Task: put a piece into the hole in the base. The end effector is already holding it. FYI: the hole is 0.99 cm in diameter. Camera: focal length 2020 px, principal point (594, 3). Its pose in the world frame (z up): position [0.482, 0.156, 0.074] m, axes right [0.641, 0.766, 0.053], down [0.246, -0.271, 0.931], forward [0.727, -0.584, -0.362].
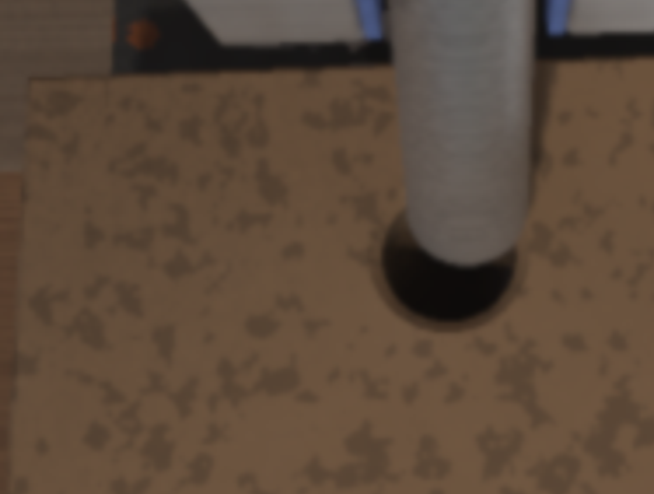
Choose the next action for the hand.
Tilt the piece's back end 9° toward the bottom of the picture, pivoting on its leading end. Move the piece 1.3 mm to the left and 1.9 mm toward the bottom of the picture. Then slide it straight in.
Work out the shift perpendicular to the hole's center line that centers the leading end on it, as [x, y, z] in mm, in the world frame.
[-1.0, -1.1, 1.8]
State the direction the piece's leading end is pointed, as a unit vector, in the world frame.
[0.72, -0.67, 0.15]
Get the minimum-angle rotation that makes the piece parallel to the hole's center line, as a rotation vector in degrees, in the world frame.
[6, 6, 0]
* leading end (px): (467, 208)
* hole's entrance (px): (449, 252)
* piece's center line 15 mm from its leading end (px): (465, 111)
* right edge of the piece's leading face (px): (527, 209)
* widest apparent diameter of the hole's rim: 137 px
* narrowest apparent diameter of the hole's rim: 132 px
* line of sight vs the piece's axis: 24°
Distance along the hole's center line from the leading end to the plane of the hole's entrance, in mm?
Unclear from nearly end-on: about 0 to 9 mm. A look from the side would help.
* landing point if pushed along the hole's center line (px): (468, 227)
